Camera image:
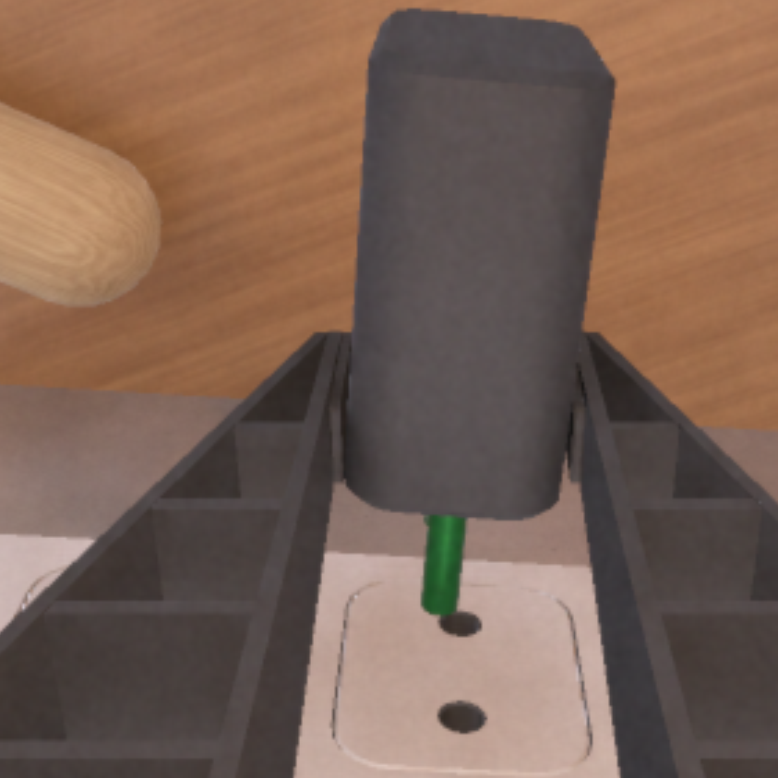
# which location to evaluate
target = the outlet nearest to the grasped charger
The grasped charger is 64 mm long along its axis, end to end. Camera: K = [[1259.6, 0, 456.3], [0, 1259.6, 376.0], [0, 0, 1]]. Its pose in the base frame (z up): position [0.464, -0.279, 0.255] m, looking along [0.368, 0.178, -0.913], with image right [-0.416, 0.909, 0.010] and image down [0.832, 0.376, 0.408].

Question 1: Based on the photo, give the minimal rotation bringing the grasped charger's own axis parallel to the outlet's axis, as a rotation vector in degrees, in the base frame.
[0, 1, 1]

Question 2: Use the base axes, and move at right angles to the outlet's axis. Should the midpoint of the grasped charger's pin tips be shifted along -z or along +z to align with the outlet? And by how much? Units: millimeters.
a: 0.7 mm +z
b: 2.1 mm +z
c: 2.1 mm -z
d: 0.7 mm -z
b

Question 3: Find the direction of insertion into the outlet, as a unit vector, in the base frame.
[0.94, 0.35, 0.00]

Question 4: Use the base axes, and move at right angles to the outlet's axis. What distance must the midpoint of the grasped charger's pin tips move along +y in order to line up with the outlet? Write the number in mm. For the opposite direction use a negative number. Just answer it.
3.4

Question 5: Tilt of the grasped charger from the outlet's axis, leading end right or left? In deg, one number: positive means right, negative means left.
-1

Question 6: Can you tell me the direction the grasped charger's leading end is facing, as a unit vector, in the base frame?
[0.94, 0.33, 0.01]

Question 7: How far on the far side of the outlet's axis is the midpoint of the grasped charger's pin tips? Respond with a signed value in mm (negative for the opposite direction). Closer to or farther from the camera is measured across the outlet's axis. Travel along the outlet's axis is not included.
1.9

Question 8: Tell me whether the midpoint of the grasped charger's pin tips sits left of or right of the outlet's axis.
Left

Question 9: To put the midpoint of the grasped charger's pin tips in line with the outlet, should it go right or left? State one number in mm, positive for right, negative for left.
3.7

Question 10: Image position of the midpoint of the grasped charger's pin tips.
(439, 564)

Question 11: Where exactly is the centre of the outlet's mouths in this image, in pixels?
(461, 667)

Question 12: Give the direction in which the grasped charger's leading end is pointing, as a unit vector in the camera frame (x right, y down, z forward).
[-0.09, 0.91, 0.40]

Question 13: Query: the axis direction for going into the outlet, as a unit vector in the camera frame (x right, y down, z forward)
[-0.07, 0.91, 0.41]

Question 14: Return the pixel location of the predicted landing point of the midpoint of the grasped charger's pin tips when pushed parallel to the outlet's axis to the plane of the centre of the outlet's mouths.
(432, 656)

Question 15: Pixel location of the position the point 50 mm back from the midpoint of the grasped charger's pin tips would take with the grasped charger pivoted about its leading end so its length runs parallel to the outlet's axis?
(470, 167)
